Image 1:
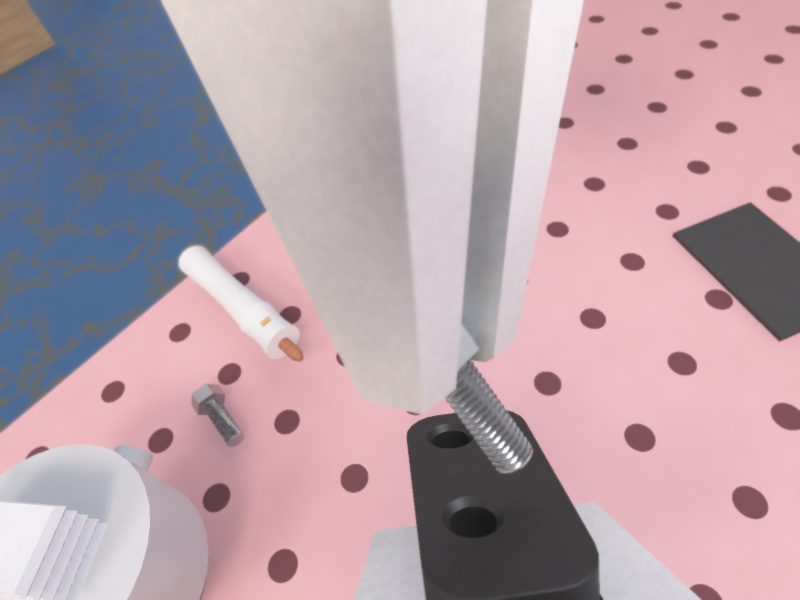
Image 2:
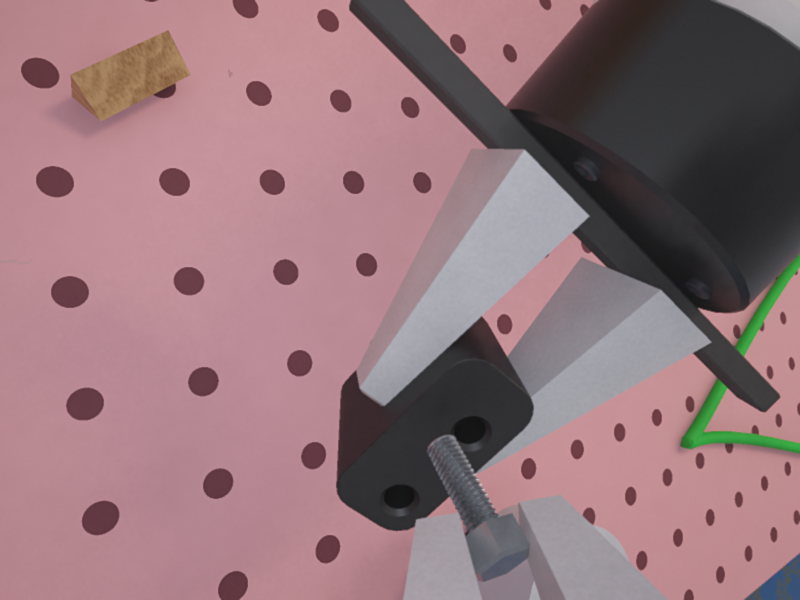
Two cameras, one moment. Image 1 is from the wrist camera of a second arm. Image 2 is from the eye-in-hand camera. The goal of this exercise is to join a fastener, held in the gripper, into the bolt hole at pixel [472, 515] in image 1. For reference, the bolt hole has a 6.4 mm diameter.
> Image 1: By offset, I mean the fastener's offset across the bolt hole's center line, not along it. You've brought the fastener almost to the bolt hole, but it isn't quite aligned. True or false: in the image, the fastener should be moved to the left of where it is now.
True

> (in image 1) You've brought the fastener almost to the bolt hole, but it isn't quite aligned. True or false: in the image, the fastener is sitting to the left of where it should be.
False

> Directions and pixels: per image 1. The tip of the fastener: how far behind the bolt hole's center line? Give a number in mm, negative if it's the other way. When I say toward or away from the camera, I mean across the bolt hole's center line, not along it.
4

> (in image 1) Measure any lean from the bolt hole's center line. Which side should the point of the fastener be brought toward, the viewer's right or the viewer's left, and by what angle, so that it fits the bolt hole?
The viewer's left, 28°
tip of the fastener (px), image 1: (514, 458)
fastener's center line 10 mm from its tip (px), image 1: (475, 404)
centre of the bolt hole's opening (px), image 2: (471, 434)
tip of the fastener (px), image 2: (440, 444)
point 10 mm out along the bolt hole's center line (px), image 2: (482, 467)
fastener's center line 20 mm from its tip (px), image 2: (496, 548)
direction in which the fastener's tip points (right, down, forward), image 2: [-0.38, -0.64, 0.67]
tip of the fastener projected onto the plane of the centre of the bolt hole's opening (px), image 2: (436, 425)
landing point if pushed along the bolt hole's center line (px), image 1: (517, 495)

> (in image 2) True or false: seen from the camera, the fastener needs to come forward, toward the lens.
False

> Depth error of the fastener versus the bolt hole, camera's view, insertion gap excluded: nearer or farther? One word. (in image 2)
nearer
